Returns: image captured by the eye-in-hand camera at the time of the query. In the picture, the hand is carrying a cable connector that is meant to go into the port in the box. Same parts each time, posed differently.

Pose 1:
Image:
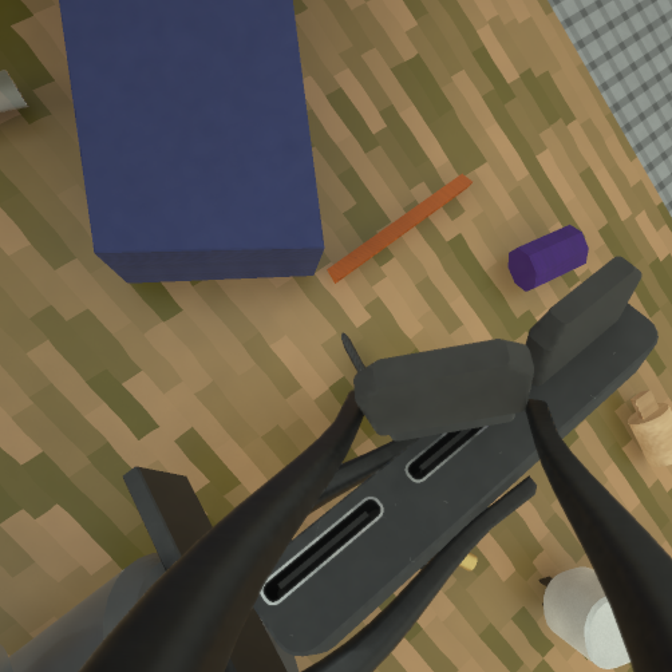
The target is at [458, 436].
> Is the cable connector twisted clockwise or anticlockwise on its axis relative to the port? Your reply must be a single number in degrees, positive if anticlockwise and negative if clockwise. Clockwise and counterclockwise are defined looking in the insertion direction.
-33

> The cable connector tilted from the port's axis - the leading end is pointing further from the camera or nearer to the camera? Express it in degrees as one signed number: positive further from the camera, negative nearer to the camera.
4

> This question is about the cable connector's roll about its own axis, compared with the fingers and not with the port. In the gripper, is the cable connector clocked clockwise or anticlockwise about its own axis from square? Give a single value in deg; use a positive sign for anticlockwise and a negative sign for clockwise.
12

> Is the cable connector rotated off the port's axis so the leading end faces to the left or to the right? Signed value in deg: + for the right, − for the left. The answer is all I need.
4

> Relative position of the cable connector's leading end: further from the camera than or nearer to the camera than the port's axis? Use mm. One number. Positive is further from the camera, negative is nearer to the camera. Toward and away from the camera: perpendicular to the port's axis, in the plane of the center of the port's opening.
2

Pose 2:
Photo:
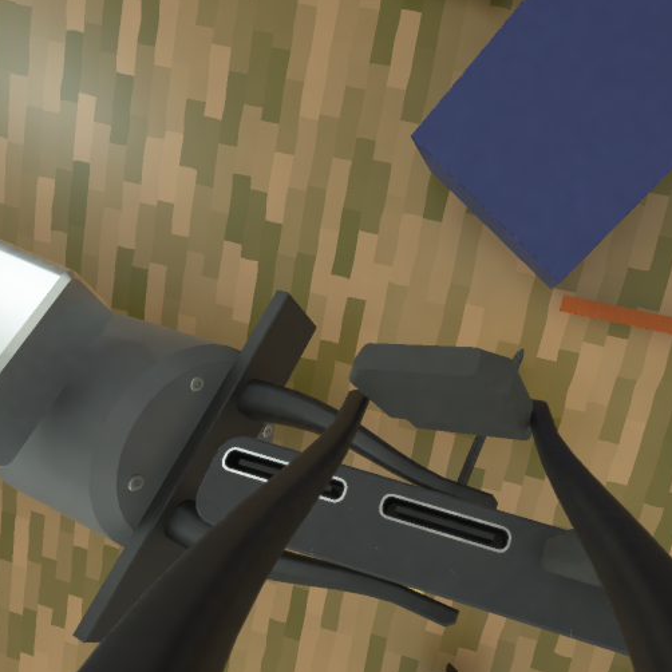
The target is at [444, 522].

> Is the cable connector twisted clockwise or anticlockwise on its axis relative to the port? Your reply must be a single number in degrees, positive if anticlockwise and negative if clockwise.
3

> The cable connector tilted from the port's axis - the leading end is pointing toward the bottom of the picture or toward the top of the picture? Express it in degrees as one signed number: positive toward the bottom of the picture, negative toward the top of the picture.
5

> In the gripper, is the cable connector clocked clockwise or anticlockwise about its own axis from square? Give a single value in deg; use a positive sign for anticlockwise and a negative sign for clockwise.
-11

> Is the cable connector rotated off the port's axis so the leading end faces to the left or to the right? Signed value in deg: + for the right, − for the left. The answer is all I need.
20

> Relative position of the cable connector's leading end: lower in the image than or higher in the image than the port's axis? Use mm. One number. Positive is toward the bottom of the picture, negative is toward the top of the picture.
-25

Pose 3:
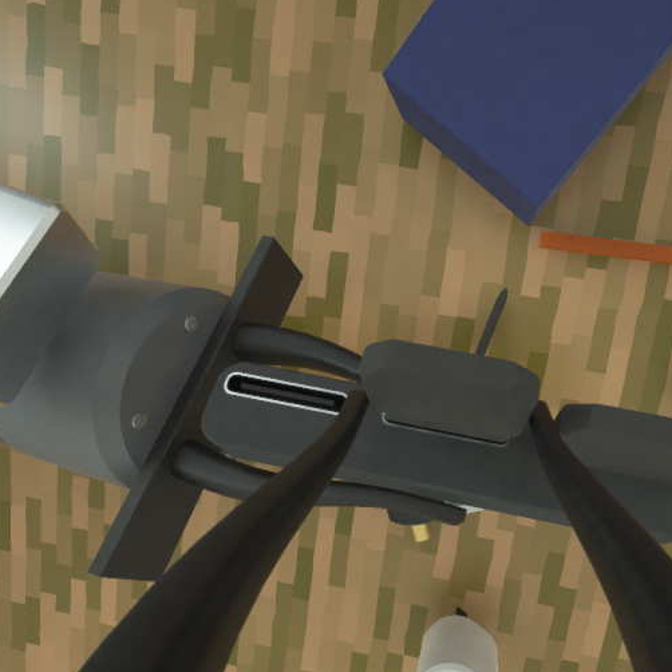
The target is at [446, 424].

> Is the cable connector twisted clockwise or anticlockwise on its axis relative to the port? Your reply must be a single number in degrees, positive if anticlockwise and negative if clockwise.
0

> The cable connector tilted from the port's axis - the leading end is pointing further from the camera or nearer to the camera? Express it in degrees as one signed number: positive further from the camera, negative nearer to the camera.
0

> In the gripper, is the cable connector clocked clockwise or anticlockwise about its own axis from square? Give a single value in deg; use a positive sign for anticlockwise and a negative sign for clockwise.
-8

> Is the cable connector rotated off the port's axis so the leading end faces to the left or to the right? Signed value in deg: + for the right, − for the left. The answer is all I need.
0

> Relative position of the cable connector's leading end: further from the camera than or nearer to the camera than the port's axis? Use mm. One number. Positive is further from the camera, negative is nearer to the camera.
0

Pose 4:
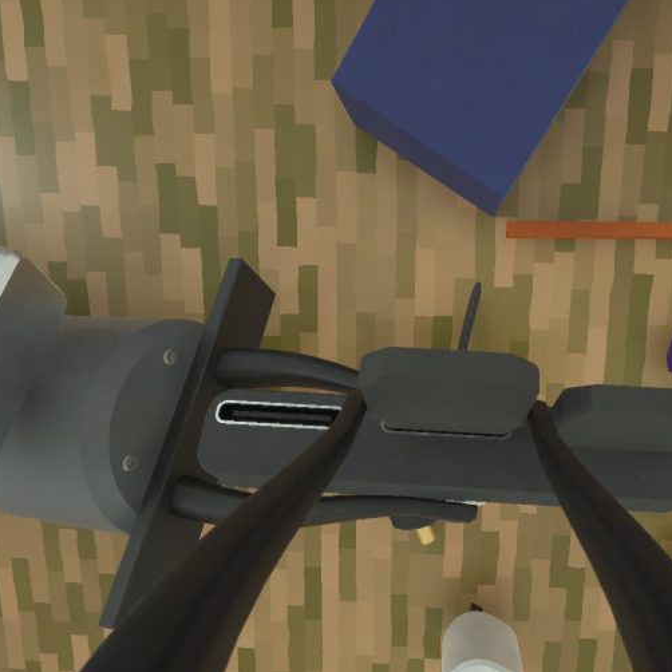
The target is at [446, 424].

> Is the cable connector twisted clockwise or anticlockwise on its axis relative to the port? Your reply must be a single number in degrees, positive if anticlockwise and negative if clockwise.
0

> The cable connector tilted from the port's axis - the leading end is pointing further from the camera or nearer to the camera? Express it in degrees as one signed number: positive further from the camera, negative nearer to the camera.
0

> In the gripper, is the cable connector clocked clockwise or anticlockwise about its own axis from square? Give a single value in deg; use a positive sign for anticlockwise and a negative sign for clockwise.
0

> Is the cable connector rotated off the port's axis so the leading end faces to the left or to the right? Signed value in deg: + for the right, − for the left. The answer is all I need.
0

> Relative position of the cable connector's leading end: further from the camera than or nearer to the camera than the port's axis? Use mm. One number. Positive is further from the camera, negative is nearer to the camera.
0

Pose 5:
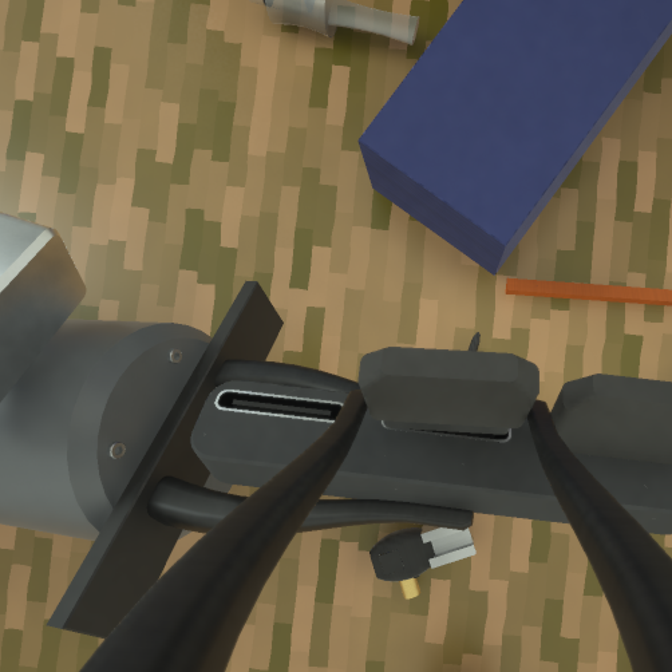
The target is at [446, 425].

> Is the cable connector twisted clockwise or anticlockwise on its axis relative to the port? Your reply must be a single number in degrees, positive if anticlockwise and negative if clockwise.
3

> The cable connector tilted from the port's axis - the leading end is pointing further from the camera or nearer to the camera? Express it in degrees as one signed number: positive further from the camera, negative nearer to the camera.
13

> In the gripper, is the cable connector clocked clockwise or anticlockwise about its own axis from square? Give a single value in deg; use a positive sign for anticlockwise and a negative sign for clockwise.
0

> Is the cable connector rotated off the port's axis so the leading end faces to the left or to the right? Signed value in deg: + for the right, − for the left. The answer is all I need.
1
